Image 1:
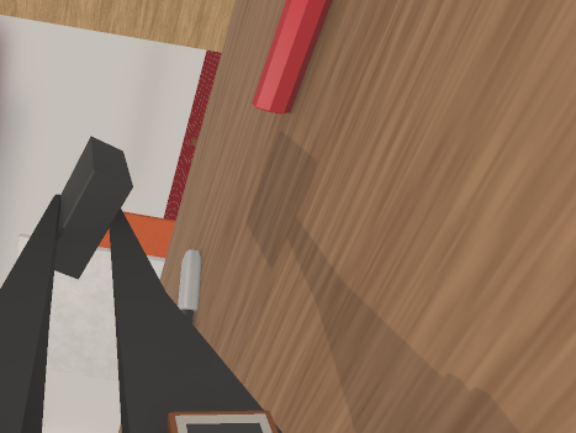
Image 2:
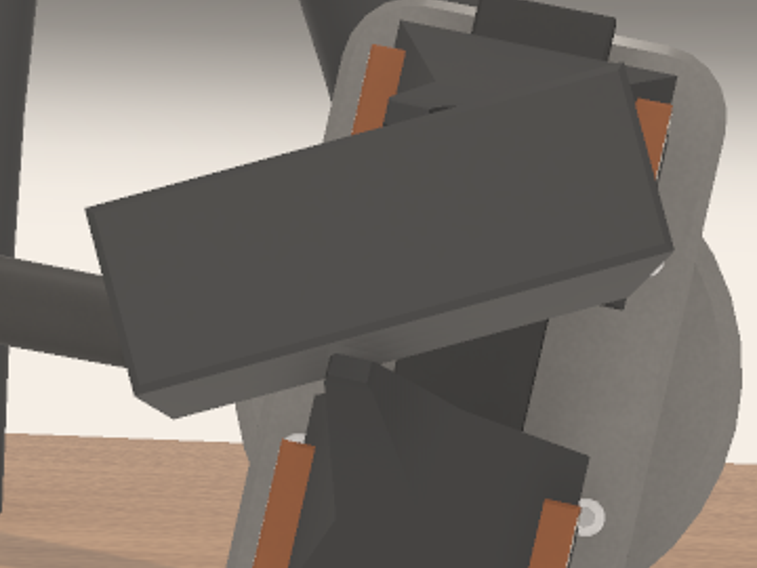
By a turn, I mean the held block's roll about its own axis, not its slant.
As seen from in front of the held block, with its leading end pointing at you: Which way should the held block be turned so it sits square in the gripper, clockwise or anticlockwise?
Clockwise
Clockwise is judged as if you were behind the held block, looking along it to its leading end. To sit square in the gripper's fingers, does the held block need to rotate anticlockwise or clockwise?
Anticlockwise
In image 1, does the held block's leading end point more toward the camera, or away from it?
Away
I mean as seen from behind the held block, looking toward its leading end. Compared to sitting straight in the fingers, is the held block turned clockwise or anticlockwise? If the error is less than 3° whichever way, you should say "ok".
Clockwise
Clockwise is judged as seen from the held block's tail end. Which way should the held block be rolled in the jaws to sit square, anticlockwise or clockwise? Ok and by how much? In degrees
28° anticlockwise
